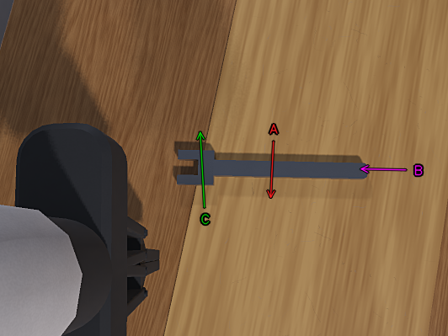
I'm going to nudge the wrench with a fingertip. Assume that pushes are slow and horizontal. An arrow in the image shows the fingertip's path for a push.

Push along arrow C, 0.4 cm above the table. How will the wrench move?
It slides, and turns clockwise by about 35° (seen from above).
